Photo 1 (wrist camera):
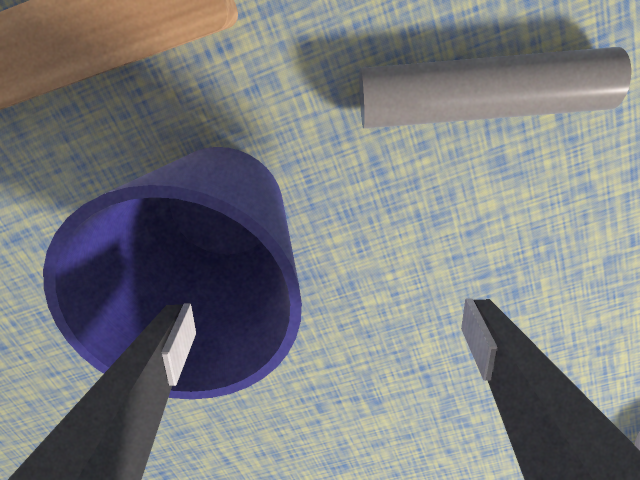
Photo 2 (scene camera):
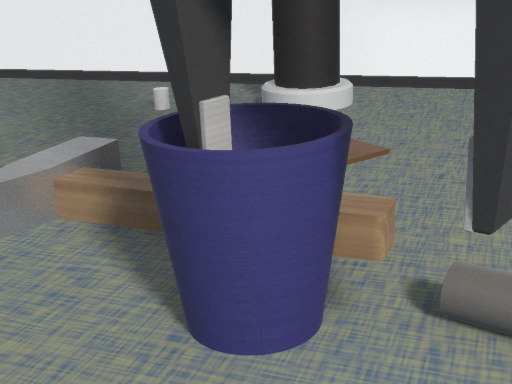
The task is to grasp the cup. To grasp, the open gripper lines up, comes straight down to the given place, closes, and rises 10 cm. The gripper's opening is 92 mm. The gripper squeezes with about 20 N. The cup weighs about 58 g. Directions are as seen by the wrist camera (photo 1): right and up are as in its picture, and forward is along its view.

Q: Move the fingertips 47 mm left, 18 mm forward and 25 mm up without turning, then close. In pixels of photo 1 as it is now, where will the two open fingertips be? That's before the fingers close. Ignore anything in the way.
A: (84, 245) and (324, 241)

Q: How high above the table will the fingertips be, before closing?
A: 39 mm

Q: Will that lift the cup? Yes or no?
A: Yes

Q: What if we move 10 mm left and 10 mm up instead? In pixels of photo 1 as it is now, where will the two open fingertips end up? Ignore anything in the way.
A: (165, 289) and (433, 285)

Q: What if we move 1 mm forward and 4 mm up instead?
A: (194, 305) and (461, 301)
